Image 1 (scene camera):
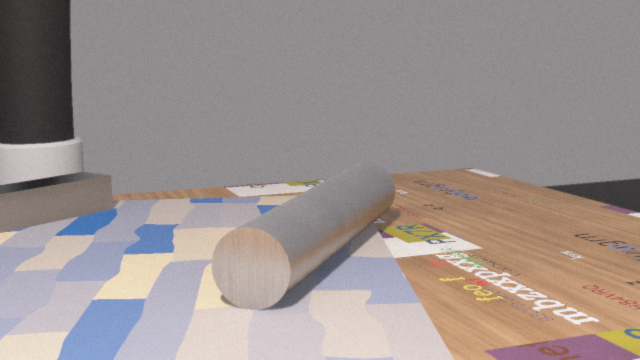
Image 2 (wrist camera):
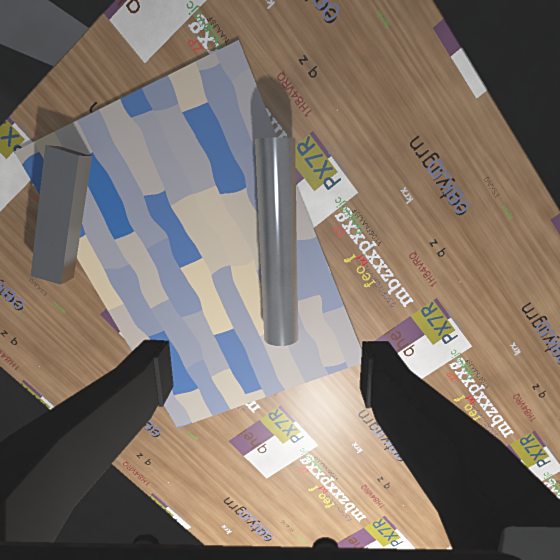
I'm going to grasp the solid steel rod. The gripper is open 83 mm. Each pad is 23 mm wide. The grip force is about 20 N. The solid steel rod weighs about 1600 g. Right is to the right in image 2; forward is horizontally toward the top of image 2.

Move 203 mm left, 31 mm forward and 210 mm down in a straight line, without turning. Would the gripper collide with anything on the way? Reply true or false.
false
